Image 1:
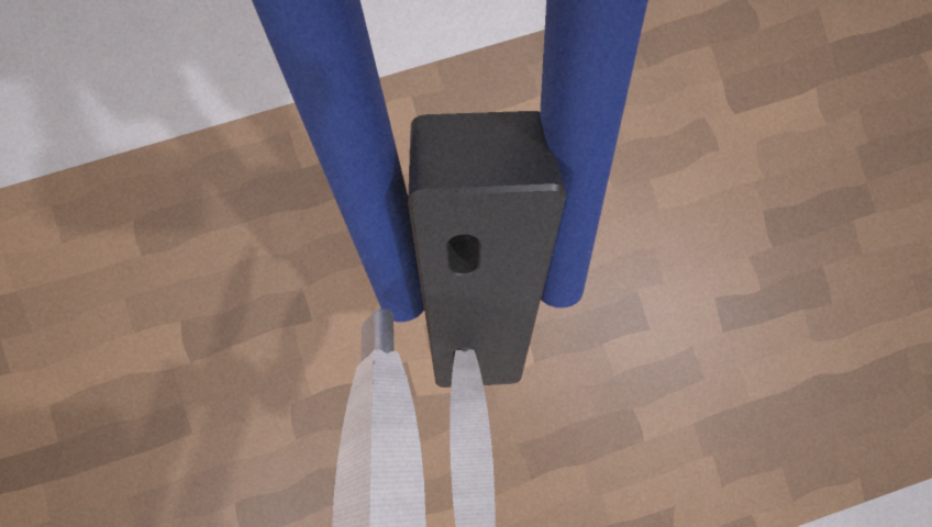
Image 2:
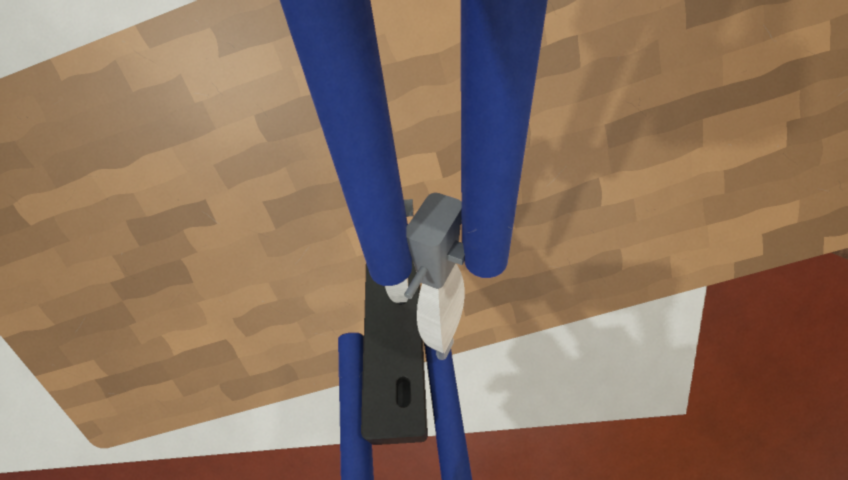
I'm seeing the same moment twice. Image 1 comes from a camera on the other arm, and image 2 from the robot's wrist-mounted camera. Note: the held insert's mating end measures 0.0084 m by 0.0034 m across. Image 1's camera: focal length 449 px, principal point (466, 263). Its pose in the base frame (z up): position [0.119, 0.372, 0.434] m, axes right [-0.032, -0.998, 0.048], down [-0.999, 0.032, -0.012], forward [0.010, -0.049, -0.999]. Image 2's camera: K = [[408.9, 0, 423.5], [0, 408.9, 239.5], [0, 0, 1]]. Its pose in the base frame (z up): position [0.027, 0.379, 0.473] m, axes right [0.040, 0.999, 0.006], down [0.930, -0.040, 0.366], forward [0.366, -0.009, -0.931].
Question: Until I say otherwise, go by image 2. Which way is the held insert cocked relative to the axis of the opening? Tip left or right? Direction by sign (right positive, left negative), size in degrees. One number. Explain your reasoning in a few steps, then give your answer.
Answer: Tip at (445, 349)
50 mm back along its center line: (437, 264)
If it were straight, that would be at (448, 281)
The difference has a component of 9.9 px left
At about 4.29 px/mm, that's 9.9 / 4.29 = 2.3 mm
Its back end leans asin(2.3 / 50) = 3° that way, so its tip points right
Answer: 3
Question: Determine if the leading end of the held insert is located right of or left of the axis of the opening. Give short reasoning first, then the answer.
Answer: Tip at (445, 349), opening at (403, 391)
Gap along the axis ≈ 3.0 mm
Pushed straight in, it lands at (445, 351)
Its miss has a component of 41.8 px right
Scale that way ≈ 3.02 px/mm
Offset = 41.8 / 3.02 = 13.8 mm
Answer: Right
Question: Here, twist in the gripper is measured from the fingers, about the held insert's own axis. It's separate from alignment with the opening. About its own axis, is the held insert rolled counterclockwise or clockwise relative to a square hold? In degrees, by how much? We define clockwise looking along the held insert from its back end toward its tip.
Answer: Clockwise, 30°
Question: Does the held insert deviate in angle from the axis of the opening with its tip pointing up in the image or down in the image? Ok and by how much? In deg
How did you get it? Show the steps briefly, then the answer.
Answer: Tip at (445, 349)
50 mm back along its center line: (437, 264)
If it were straight, that would be at (448, 281)
The difference has a component of 17.3 px up in the image
At about 3.81 px/mm, that's 17.3 / 3.81 = 4.5 mm
Its back end leans asin(4.5 / 50) = 5° that way, so its tip points down in the image
Answer: Down, 5°
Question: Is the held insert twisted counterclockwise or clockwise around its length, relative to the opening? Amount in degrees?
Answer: Clockwise, 30°
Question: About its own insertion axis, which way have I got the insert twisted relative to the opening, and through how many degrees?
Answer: Clockwise, through 30 degrees.
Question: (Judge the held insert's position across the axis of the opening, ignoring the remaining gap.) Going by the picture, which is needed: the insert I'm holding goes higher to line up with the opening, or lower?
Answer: lower
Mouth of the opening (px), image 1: (463, 256)
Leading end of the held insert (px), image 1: (377, 319)
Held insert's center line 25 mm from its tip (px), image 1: (376, 487)
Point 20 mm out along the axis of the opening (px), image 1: (472, 386)
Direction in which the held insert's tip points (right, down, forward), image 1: [-0.10, -0.85, 0.52]
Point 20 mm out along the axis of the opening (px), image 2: (398, 375)
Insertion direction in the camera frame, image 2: [0.03, 0.54, 0.84]
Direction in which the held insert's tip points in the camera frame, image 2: [0.08, 0.61, 0.79]
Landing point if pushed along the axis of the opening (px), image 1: (378, 303)
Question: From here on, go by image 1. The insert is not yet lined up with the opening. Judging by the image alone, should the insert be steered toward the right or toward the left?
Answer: Toward the right
